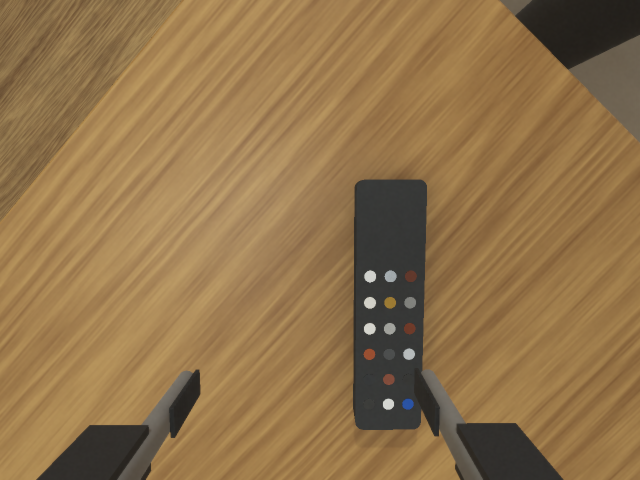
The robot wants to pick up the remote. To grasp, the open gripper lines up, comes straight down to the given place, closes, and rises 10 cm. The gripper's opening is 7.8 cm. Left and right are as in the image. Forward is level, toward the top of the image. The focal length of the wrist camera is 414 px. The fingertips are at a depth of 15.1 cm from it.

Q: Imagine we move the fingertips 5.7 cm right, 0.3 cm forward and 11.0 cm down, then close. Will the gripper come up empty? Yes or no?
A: No

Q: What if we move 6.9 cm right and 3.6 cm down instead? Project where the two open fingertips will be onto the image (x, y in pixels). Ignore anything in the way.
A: (375, 344) and (547, 343)
